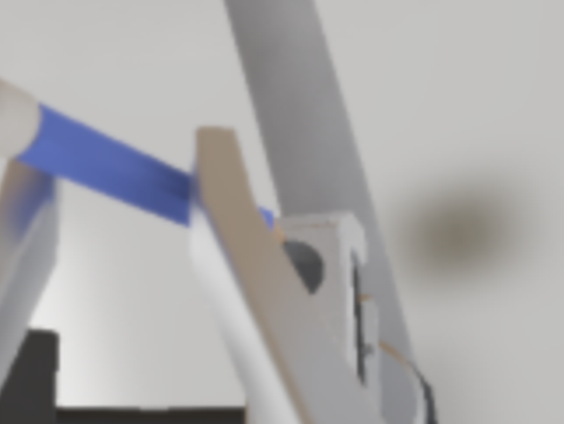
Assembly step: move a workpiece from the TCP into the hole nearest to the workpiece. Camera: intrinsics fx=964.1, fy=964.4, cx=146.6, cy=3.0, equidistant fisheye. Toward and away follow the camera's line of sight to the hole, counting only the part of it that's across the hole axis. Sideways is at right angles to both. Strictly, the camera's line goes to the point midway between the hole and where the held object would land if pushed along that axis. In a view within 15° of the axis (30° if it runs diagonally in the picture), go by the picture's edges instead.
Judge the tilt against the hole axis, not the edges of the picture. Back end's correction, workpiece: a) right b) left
a

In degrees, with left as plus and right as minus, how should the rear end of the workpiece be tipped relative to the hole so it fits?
-18°

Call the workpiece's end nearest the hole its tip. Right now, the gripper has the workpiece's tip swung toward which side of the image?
Right

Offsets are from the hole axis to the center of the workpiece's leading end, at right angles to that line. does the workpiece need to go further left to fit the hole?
yes

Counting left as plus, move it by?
2.2 mm

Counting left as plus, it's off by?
-2.2 mm
